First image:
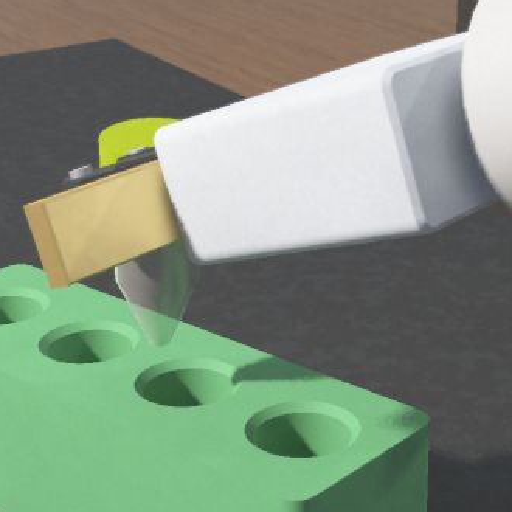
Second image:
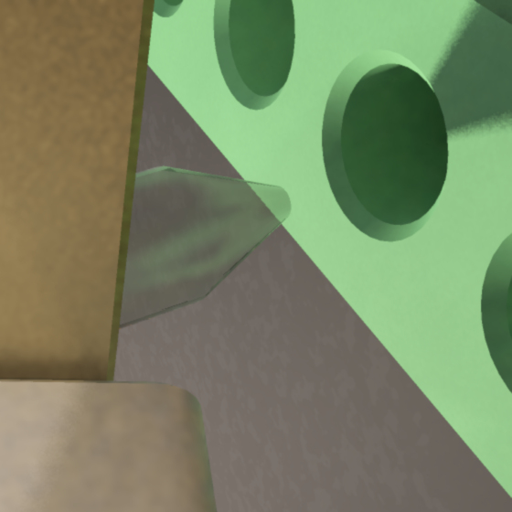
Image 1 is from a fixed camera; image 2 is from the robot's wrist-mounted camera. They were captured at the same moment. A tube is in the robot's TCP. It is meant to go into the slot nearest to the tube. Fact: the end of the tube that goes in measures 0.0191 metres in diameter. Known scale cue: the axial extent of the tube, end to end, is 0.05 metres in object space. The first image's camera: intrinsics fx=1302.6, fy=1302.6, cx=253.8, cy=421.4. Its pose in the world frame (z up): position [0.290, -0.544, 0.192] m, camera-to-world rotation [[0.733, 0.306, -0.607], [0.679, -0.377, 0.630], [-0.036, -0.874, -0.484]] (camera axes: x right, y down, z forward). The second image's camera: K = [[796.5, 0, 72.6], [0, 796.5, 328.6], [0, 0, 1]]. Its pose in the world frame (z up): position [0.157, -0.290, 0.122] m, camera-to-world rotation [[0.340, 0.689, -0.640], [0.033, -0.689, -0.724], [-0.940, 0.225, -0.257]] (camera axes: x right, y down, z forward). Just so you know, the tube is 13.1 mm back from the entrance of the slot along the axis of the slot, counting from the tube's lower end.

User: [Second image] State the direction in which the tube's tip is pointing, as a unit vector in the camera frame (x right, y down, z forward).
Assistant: [0.91, -0.31, 0.29]
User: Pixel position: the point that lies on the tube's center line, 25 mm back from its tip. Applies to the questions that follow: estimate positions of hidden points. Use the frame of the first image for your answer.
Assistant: (156, 245)
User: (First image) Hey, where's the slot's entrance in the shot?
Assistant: (188, 381)
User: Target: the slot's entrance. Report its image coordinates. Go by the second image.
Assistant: (378, 148)
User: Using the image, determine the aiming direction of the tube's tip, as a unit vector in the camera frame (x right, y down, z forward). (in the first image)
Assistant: [-0.01, 0.83, 0.56]
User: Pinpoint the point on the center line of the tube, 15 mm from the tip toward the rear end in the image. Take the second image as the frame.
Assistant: (189, 231)
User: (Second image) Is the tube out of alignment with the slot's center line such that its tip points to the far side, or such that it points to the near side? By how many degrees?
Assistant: 2.8 deg to the far side
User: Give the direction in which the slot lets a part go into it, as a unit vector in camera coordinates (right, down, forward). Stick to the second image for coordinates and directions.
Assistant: [0.94, -0.23, 0.26]
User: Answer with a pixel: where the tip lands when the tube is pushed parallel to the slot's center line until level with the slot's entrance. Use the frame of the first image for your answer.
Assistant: (163, 390)
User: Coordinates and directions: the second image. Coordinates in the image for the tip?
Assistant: (280, 202)
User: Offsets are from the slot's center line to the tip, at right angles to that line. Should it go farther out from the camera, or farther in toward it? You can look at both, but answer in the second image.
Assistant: Farther in toward the camera, 6 mm.
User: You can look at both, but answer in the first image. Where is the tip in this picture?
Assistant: (159, 341)
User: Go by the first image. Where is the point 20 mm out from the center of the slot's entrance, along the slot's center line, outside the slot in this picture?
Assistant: (183, 306)
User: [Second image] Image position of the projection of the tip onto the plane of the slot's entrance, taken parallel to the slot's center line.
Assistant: (358, 186)
